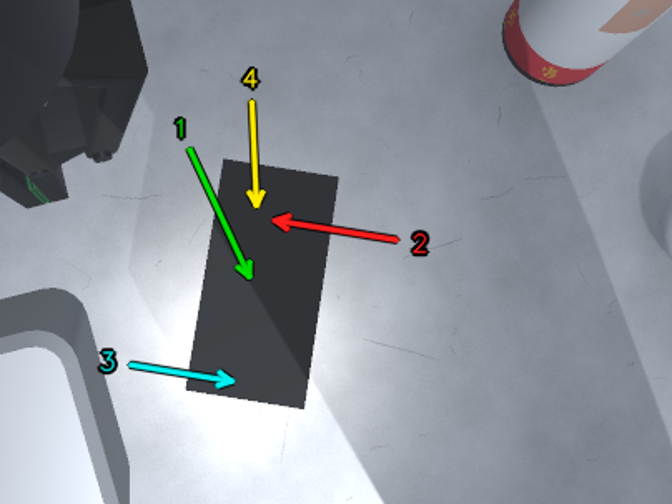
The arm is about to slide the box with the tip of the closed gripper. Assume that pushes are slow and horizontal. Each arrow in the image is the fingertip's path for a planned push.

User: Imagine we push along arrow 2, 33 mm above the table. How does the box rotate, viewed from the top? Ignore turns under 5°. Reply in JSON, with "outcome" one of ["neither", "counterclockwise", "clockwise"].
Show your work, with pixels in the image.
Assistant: The push goes from (396, 239) to (275, 220).
In the image, it goes mostly left.
The center of mass is at (259, 291).
The push's line passes above the center of mass.
Pushing left, above the center of mass, turns it counterclockwise.
Answer: {"outcome": "counterclockwise"}
